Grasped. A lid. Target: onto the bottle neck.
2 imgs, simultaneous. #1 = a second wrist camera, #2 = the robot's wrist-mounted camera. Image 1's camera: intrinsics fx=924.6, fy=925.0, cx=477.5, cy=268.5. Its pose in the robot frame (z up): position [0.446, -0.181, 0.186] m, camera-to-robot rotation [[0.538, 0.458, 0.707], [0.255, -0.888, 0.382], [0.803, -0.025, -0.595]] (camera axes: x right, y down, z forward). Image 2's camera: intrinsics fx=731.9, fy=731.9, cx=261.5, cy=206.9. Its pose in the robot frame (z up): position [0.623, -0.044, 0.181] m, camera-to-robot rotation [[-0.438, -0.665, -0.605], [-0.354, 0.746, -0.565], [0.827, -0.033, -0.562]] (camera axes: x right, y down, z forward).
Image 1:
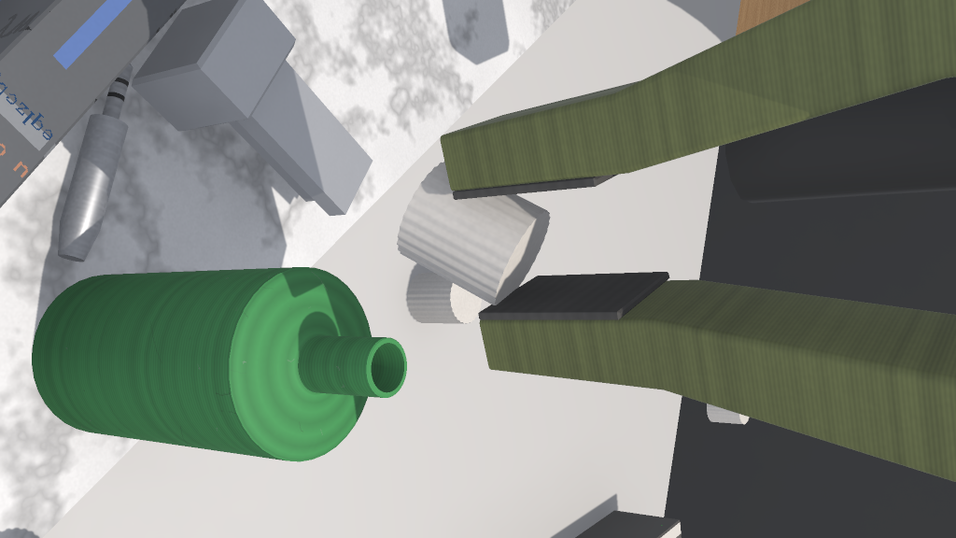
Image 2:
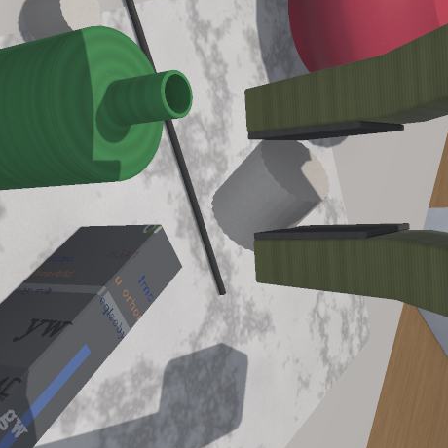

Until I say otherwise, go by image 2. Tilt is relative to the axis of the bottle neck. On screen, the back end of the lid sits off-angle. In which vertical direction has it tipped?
Up
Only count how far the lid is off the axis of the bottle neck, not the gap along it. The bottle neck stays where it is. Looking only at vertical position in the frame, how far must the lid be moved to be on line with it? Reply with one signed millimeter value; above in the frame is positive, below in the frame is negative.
+26 mm
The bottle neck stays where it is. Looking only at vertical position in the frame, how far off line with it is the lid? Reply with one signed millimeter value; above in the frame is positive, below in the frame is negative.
-26 mm
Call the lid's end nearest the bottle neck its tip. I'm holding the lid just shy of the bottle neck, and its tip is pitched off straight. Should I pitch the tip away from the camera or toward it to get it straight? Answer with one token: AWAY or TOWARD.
TOWARD
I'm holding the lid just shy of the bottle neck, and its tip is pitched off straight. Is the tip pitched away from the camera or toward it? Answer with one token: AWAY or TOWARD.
AWAY
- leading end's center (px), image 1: (426, 208)
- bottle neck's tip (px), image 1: (388, 367)
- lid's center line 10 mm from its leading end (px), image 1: (483, 238)
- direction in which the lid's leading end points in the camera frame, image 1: [-0.85, -0.46, 0.25]
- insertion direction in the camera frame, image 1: [-0.80, 0.03, 0.60]
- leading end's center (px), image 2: (245, 218)
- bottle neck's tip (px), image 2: (177, 94)
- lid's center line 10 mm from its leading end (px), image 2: (275, 188)
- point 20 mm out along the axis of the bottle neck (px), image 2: (257, 81)
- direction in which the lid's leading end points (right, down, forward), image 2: [-0.57, 0.57, 0.59]
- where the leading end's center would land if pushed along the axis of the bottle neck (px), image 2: (185, 220)
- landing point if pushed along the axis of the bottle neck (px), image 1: (351, 214)
